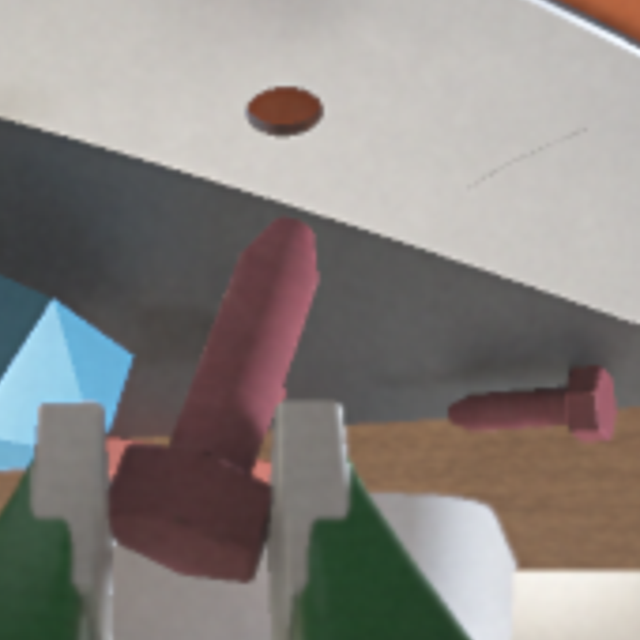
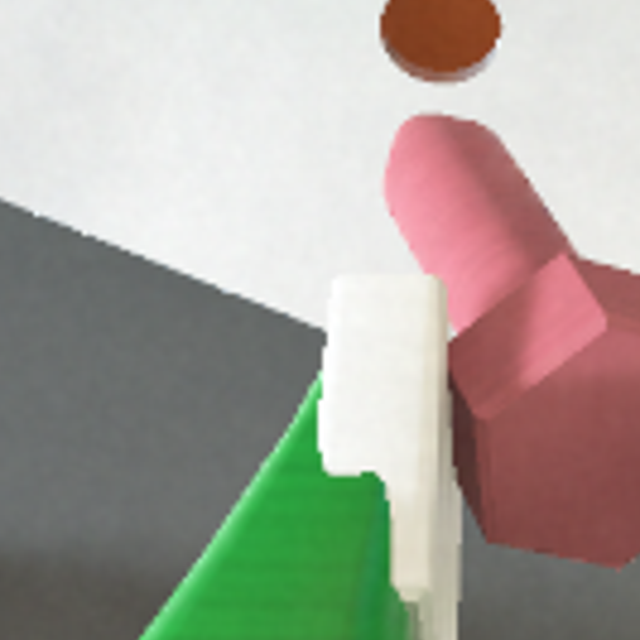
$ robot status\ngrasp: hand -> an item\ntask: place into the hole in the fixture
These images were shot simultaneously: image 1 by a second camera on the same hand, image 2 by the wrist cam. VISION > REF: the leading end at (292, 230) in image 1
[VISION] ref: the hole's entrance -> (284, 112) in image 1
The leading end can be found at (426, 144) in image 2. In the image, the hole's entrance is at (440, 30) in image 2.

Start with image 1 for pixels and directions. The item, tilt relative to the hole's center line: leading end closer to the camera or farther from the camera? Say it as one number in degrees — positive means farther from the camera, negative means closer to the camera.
-1
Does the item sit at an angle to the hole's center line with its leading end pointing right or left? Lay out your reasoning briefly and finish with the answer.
Leading end at (292, 230)
30 mm back along its center line: (189, 516)
If it were straight, that would be at (307, 527)
The difference has a component of 117.3 px left
At about 11.88 px/mm, that's 117.3 / 11.88 = 9.9 mm
Its rear end leans asin(9.9 / 30) = 19° that way, so its leading end points right
So: right
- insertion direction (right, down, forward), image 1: [0.00, -0.91, 0.42]
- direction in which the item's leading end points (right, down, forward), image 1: [0.32, -0.88, 0.36]
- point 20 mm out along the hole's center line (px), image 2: (422, 193)
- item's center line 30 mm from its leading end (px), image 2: (592, 415)
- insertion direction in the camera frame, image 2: [0.00, -0.59, 0.81]
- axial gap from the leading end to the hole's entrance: 14.6 mm
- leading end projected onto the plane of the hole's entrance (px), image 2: (439, 29)
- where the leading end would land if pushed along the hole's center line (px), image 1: (285, 112)
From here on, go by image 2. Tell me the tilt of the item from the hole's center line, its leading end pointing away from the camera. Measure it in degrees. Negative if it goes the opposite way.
+6
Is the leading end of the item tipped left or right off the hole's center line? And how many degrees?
left, 18°
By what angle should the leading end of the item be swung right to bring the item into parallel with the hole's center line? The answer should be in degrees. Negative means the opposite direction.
+18
